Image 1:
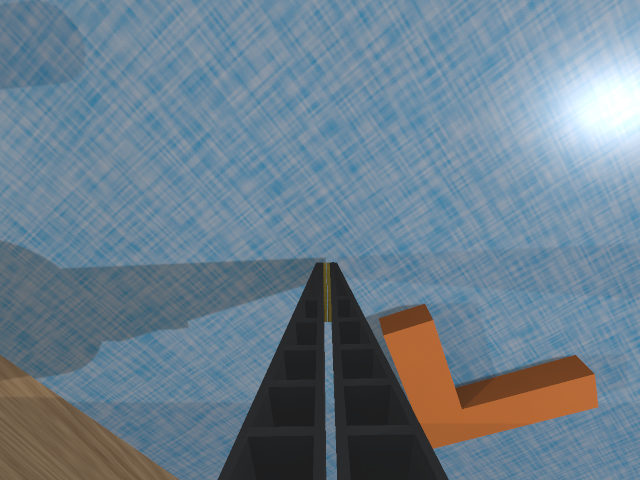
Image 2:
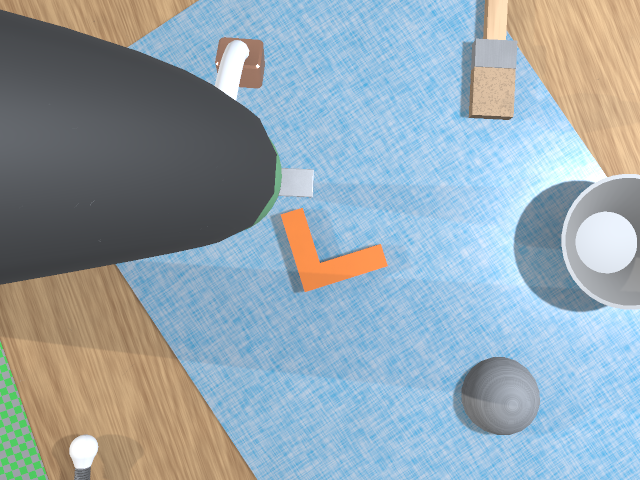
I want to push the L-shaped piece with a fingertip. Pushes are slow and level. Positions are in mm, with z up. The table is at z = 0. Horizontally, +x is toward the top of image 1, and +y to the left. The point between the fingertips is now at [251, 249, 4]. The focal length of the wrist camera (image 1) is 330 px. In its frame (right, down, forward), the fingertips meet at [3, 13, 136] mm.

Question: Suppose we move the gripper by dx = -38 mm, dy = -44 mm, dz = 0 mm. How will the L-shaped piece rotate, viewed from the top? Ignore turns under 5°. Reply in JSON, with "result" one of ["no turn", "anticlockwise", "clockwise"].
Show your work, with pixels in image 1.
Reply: The push goes from [326, 272] to [423, 348].
In image 1, it goes mostly right.
The center of mass is at [469, 388].
The push's line passes through the center of mass.
Pushing right, through the center of mass, slides it with almost no turn.
Answer: {"result": "no turn"}
